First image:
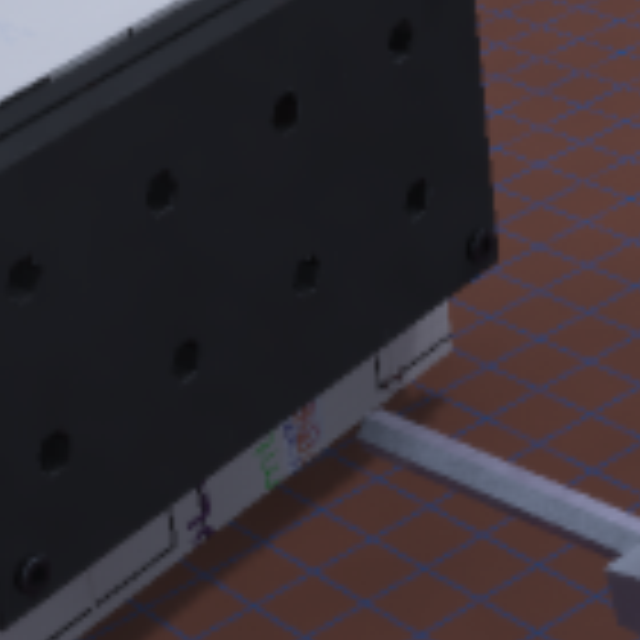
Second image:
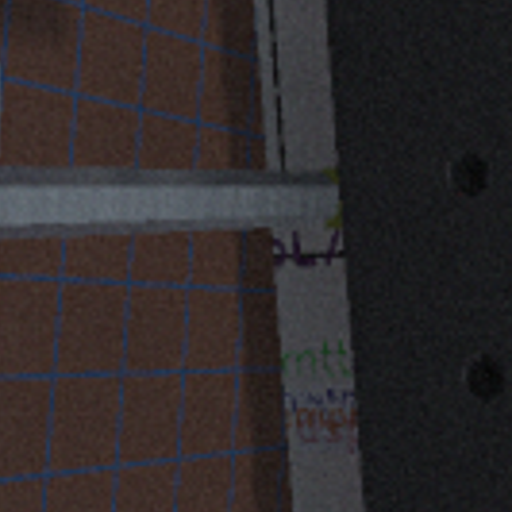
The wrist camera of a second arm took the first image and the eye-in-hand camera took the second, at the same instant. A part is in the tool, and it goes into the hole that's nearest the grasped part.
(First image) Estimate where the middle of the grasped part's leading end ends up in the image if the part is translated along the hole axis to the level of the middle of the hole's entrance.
(188, 370)
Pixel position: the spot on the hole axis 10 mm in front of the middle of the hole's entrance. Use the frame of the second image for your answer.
(425, 181)
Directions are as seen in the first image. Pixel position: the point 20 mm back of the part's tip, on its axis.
(501, 485)
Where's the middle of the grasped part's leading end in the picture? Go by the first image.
(370, 429)
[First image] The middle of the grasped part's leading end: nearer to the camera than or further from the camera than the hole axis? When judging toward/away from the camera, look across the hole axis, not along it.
Further
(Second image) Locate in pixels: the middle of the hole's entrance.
(467, 174)
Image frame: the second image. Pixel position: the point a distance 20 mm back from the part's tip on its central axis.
(180, 200)
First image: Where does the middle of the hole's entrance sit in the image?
(187, 361)
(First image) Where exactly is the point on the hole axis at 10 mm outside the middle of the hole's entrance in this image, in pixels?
(248, 380)
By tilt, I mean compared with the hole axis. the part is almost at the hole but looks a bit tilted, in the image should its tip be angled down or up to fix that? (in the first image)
its tip should be angled down.
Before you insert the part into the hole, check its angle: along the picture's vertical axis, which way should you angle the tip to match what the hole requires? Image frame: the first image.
Down
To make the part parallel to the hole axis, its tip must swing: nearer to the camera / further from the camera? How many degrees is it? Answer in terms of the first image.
3° nearer
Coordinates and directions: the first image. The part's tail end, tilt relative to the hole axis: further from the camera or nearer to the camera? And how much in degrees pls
3° nearer
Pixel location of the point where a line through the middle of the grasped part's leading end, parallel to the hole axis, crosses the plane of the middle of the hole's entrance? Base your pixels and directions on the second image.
(457, 174)
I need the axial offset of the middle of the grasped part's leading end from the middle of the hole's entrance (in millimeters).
28.7
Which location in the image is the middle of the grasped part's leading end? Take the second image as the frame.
(320, 198)
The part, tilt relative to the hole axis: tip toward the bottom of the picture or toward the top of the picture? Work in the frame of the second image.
Down
